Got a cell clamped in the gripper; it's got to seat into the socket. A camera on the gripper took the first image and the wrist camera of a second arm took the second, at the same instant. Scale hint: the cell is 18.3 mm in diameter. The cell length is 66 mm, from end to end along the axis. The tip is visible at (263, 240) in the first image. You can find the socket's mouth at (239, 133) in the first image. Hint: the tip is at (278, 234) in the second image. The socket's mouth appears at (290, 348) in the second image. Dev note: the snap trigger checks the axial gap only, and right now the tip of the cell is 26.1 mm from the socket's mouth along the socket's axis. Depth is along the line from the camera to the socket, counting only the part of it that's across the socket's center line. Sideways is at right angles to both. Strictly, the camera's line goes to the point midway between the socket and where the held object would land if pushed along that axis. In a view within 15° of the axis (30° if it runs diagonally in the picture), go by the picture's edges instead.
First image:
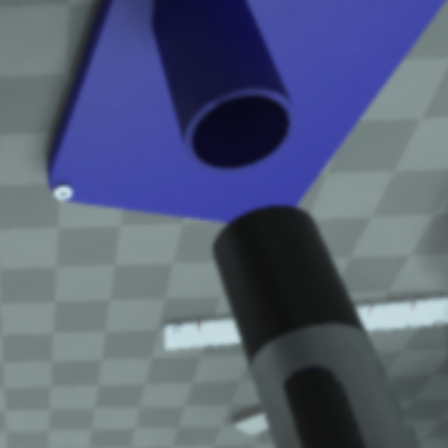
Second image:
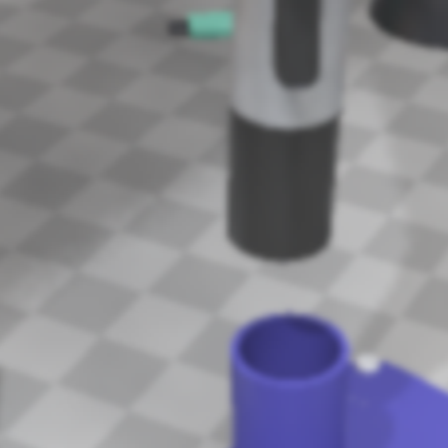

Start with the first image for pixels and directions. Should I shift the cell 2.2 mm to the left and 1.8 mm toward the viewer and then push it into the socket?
Not yet. That move goes the wrong way. Swing the cell's tail end 2° to the left, pivoting on its tip. Move the cell 2.2 mm to the right and 1.8 mm toward the viewer. Then slide it straight in.
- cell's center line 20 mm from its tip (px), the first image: (298, 329)
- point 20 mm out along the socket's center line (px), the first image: (265, 205)
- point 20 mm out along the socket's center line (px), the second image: (291, 258)
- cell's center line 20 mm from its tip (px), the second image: (284, 131)
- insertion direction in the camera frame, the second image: [0.00, 0.79, 0.62]
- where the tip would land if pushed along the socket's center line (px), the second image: (277, 353)
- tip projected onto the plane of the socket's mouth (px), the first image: (230, 143)
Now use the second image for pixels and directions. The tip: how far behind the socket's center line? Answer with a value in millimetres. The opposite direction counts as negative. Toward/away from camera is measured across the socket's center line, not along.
-1.7
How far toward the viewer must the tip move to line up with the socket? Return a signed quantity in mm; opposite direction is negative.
-1.7
